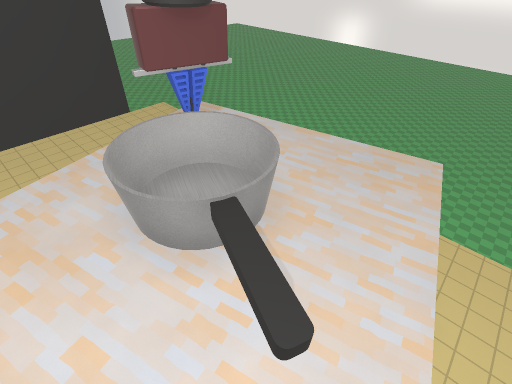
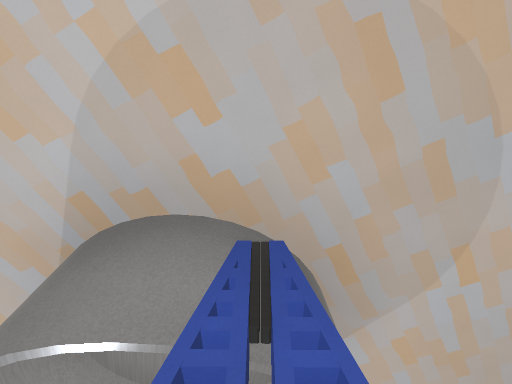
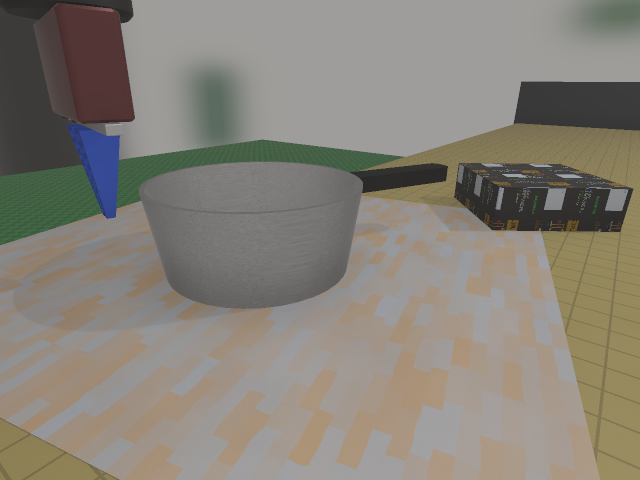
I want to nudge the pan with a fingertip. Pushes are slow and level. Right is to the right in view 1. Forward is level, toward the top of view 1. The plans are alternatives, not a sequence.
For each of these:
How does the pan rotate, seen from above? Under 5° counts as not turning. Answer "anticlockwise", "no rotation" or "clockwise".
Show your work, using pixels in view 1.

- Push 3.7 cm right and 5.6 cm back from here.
Center of mass: [201, 184]
Path: [192, 118] to [216, 140]
Looking along the push, its line passes 3.8 cm left of the center of mass.
Pushing on the left turns it clockwise.
Answer: clockwise

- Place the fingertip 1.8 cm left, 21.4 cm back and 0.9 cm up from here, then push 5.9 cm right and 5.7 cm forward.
Center of mass: [201, 184]
Path: [107, 241] to [207, 190]
Looking along the push, its line passes 4.8 cm right of the center of mass.
Pushing on the right turns it counterclockwise.
Answer: anticlockwise

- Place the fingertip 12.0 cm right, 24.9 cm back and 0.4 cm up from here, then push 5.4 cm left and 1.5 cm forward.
Center of mass: [201, 184]
Path: [318, 295] to [230, 272]
Looking along the push, its line passes 11.1 cm left of the center of mass.
Pushing on the left turns it clockwise.
Answer: clockwise
